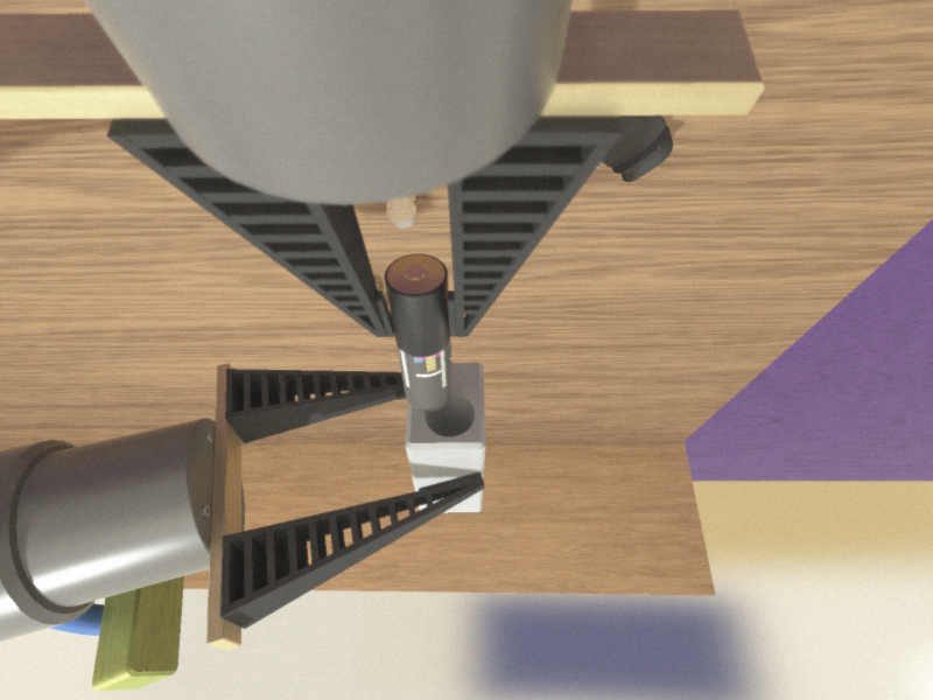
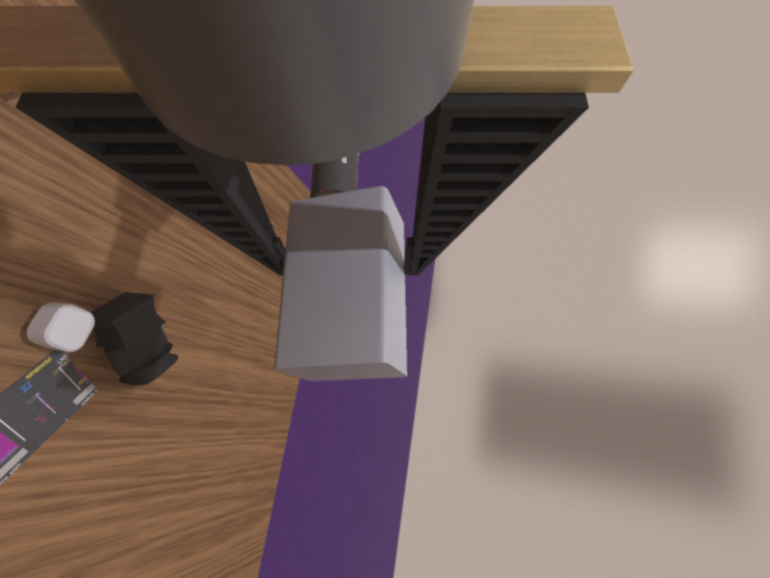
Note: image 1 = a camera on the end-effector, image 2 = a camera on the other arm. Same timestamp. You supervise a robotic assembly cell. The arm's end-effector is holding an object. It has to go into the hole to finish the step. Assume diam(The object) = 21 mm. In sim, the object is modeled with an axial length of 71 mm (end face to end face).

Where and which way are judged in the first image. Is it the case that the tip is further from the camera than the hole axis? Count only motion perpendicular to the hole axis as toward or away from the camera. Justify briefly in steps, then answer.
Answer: The first image: tip at [429, 391], hole at [449, 414]
The second image: tip at [333, 203], hole at [364, 210]
Let g be the gap along the axis, d the offset away from the first image's camera, and s the offset to the right in the first image
s ≈ -8.0 mm
In the first image it looks 10.5 mm out along the axis: 0.52 g + 0.86 d + 0.03 s = 10.5
In the second image it looks 2.7 mm out along the axis: 0.85 g - 0.12 d - 0.52 s = 2.7
Solving: g = 0.0 mm, d = 12.5 mm
Answer: Yes
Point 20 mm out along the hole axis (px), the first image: [448, 388]
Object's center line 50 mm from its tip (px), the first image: [420, 315]
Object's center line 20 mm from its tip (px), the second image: [335, 166]
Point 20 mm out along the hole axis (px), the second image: [365, 174]
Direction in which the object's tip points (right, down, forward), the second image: [0.00, 0.93, -0.36]
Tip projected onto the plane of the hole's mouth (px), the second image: [333, 204]
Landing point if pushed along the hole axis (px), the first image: [429, 392]

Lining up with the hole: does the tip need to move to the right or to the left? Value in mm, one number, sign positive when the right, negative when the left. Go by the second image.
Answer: 14.1

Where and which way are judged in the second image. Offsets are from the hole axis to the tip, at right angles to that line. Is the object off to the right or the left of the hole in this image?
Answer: The left
